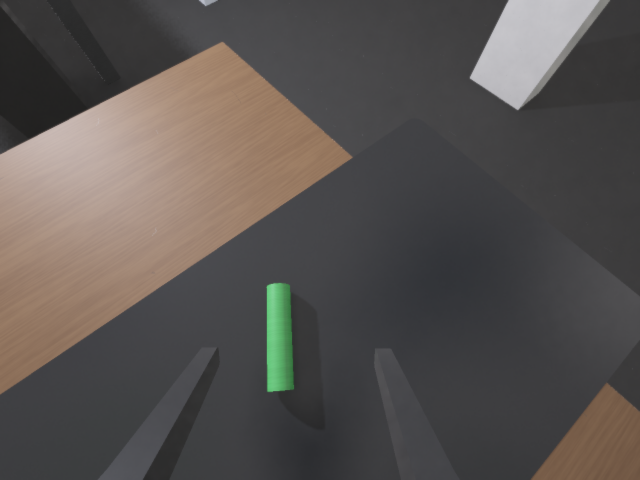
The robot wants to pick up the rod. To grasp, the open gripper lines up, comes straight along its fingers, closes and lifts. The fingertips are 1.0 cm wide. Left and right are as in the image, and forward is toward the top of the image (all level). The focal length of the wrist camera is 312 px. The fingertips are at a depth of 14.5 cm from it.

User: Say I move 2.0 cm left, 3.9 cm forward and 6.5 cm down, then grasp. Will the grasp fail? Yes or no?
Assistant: Yes
